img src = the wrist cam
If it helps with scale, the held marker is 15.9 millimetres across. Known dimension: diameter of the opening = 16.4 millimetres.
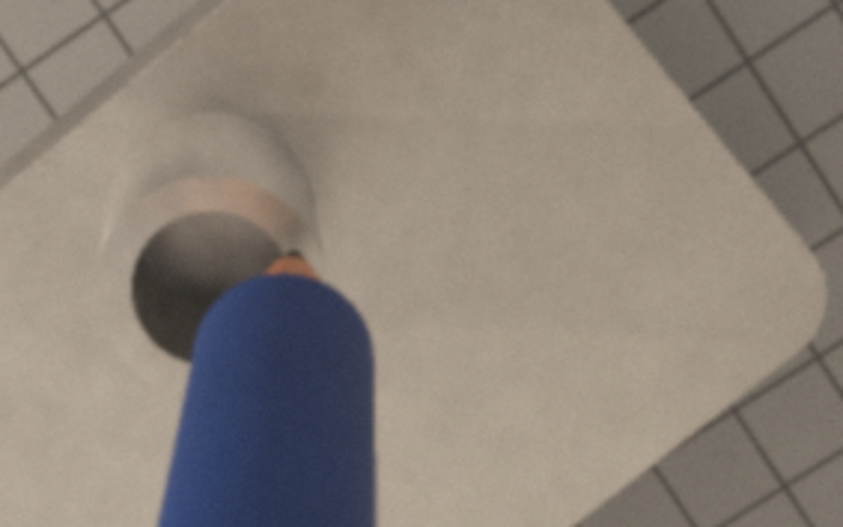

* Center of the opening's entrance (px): [211, 289]
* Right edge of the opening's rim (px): [291, 289]
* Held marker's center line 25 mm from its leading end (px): [287, 323]
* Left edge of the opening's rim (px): [130, 288]
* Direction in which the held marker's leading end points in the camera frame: [0.07, -0.29, 0.95]
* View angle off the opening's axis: 14°

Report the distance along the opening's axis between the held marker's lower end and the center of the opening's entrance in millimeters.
Can't tell exactly when looking along the axis: about 0 to 29 mm. A look from the side would settle it.
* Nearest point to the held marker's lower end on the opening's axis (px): [210, 296]
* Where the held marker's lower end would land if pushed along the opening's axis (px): [293, 250]

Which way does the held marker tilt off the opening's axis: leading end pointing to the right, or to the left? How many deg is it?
3° right

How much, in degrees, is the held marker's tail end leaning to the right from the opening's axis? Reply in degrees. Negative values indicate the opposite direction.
-3

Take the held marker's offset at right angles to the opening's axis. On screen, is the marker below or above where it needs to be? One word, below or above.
above

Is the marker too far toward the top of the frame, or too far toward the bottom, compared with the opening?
Too far toward the top

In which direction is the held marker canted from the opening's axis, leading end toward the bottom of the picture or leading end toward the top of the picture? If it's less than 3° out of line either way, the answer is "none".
none
